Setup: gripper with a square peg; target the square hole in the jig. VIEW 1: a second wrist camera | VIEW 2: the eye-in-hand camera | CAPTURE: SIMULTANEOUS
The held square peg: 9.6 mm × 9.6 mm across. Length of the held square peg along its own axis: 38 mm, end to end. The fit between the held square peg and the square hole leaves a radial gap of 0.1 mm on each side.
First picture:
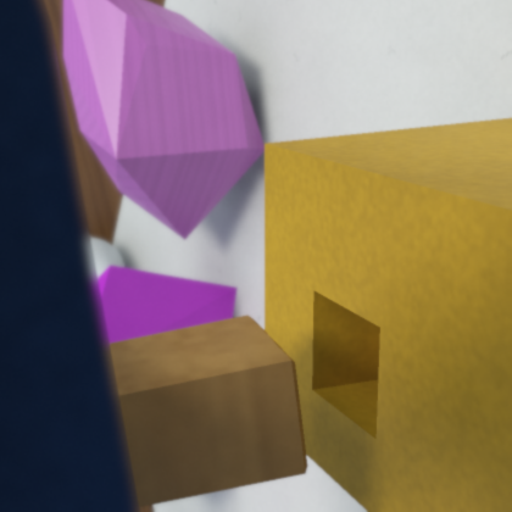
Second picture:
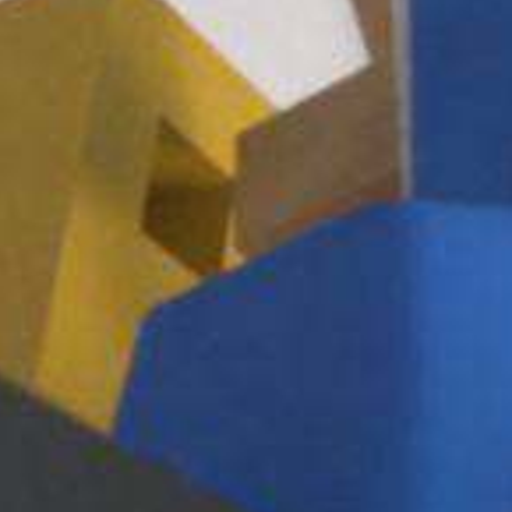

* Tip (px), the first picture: (279, 389)
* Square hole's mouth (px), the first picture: (343, 361)
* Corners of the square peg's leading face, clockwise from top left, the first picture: (252, 314), (296, 359), (310, 472), (265, 414)
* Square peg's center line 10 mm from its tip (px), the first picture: (159, 413)
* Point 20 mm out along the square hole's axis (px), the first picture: (122, 393)
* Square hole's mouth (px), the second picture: (189, 204)
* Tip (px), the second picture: (275, 225)
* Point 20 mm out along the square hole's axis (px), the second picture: (432, 141)
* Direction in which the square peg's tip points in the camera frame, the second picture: [-0.75, 0.45, 0.49]
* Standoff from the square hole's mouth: 7.8 mm
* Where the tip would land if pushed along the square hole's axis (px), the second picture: (184, 247)
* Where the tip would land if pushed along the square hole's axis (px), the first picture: (367, 376)

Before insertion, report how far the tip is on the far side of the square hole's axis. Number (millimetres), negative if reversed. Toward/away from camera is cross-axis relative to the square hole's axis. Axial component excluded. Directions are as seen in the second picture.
-2.0

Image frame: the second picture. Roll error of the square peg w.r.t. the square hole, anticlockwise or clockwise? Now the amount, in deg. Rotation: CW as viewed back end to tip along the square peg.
0°

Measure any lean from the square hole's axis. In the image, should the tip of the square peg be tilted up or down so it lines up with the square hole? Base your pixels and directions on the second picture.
up

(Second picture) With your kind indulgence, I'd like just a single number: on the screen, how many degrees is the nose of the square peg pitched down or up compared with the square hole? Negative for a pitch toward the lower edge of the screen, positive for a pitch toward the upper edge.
-10°

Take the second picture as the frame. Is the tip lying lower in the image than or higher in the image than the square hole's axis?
Lower

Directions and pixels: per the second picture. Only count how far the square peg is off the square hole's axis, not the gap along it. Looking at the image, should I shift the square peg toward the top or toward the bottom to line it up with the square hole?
Shift it toward the top of the image.

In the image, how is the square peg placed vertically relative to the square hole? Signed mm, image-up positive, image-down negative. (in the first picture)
-1.5 mm

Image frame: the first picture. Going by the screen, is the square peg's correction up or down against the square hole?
The correction is up on the screen.
